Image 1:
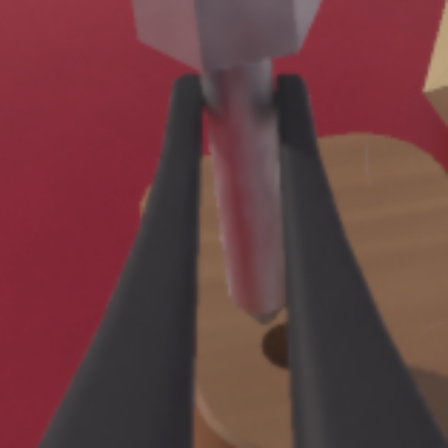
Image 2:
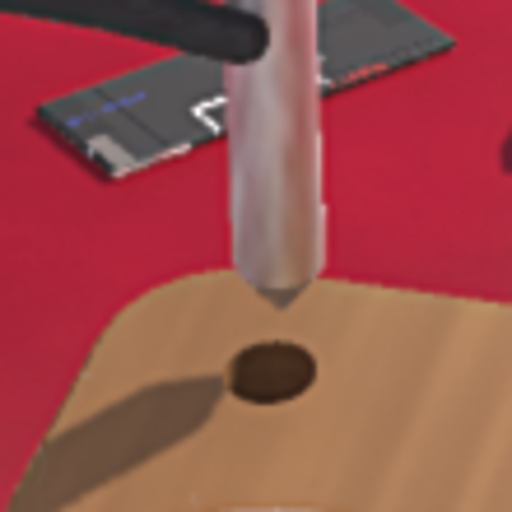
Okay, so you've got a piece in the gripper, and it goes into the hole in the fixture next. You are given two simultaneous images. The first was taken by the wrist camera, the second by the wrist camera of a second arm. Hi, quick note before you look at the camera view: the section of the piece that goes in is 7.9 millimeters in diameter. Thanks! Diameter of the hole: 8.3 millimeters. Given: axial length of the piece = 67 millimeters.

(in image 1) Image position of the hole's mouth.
(295, 345)
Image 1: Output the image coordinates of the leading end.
(265, 320)
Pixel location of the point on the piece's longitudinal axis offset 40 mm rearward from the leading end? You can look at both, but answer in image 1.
(232, 33)
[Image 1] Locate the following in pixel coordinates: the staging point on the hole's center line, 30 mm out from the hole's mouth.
(298, 142)
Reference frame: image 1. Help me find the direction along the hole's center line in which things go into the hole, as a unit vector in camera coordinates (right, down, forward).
[0.02, 0.89, 0.45]
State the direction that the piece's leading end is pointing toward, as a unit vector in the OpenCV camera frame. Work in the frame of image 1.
[0.11, 0.89, 0.44]
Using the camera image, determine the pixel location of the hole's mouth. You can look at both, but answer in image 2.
(270, 372)
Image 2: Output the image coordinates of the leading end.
(280, 304)
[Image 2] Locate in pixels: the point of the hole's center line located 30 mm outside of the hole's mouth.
(236, 101)
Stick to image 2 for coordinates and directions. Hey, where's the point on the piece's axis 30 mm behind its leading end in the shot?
(268, 14)
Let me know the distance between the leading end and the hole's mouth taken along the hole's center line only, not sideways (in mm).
5 mm
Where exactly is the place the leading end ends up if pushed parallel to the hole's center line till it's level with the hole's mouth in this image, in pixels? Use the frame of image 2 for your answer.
(285, 344)
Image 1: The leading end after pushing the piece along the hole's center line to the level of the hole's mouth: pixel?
(265, 350)
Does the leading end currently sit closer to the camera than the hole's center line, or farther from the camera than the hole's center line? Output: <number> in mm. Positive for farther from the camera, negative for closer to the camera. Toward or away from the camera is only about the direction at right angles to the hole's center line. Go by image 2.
3
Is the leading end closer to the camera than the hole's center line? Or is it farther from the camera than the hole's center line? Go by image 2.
Farther
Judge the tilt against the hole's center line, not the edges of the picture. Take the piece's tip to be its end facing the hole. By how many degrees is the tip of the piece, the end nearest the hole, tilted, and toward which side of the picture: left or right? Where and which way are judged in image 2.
4° to the left
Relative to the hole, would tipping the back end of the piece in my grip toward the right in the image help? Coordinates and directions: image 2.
No
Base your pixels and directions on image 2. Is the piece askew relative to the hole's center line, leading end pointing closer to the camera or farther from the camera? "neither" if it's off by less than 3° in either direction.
Closer
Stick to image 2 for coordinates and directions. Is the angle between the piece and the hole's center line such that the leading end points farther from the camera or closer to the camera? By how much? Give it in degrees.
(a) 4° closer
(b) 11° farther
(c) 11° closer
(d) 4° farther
a
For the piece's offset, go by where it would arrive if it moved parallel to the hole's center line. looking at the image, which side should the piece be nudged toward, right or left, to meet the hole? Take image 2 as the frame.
left
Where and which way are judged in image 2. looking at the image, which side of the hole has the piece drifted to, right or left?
right
